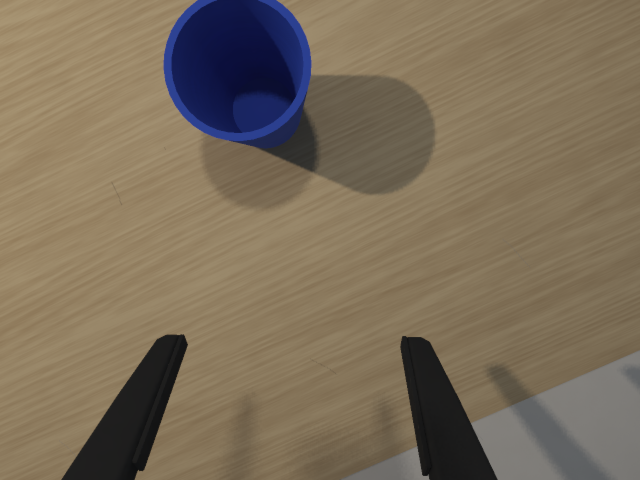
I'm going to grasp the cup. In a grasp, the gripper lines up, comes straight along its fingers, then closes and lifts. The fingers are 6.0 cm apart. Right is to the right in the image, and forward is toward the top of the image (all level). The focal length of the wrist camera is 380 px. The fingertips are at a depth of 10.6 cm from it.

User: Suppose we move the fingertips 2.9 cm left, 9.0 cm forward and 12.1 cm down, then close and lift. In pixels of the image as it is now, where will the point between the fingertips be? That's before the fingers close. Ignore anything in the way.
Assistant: [262, 121]

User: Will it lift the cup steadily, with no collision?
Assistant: Yes.

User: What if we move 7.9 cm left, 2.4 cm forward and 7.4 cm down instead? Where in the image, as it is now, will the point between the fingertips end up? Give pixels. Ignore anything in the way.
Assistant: [141, 238]

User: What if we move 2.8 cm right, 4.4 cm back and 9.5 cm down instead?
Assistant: [362, 364]
